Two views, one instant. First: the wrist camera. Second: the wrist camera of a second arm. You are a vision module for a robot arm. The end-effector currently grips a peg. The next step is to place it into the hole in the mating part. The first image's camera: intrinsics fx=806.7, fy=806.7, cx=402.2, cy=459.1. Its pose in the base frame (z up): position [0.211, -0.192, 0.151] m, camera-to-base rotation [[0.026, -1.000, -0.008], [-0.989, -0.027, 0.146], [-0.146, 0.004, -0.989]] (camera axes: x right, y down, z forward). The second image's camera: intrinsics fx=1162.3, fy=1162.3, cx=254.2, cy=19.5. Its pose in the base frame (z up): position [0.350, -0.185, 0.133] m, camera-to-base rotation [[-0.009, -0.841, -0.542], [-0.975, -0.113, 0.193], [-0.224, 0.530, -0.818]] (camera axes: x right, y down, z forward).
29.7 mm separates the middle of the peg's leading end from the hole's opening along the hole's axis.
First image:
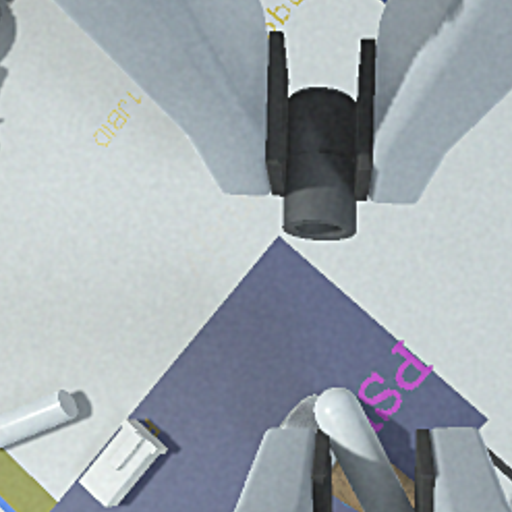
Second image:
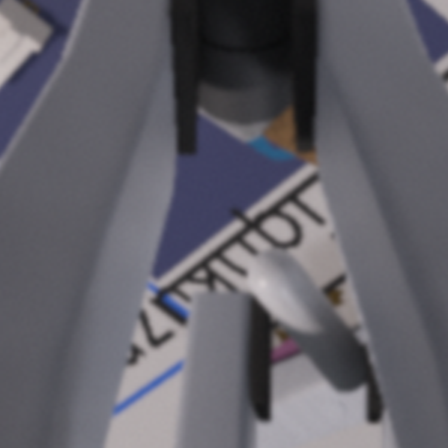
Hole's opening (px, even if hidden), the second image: (245, 95)
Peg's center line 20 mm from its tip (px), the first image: (376, 486)
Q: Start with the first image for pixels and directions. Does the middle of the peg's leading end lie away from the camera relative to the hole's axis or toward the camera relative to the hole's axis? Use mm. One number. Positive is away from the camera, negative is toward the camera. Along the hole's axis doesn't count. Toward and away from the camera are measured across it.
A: -2
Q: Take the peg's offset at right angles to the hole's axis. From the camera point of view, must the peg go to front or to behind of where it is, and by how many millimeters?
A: To behind, 2 mm
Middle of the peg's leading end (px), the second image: (261, 259)
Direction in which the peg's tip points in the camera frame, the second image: [-0.49, -0.71, -0.51]
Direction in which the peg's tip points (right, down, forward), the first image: [-0.45, -0.89, -0.08]
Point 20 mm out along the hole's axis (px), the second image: (246, 202)
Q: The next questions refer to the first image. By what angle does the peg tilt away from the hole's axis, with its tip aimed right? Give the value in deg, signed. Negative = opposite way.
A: -29
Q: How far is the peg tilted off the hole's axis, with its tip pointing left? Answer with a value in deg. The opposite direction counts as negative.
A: 29
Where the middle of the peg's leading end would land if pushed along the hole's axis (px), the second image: (261, 103)
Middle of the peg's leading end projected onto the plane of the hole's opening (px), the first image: (331, 228)
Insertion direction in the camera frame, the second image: [-0.01, -0.84, -0.54]
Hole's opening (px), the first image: (319, 230)
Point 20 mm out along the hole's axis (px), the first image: (316, 338)
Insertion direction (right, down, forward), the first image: [0.03, -1.00, 0.00]
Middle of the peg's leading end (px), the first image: (327, 390)
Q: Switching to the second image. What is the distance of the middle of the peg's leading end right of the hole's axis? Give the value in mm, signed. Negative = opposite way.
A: 2
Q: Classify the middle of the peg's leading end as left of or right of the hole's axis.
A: Right
